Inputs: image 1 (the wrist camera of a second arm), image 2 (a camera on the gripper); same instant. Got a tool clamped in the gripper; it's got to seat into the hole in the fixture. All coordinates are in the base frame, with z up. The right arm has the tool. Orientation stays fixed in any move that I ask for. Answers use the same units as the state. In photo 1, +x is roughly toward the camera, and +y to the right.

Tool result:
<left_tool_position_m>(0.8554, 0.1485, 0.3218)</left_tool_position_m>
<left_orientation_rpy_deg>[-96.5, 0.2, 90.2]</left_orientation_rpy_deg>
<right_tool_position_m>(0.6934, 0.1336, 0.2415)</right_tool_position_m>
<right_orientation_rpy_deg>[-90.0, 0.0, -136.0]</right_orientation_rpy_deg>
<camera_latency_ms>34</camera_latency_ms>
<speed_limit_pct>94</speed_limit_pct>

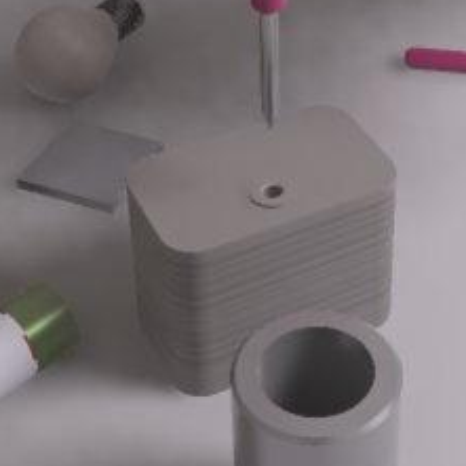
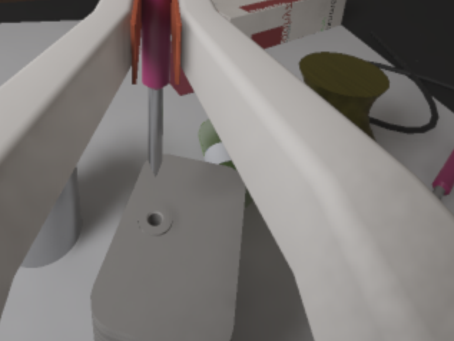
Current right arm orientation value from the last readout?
[-90.0, 0.0, -136.0]
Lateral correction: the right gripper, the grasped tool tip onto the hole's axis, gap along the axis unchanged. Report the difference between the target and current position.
(0.0000, 0.0000, 0.0000)
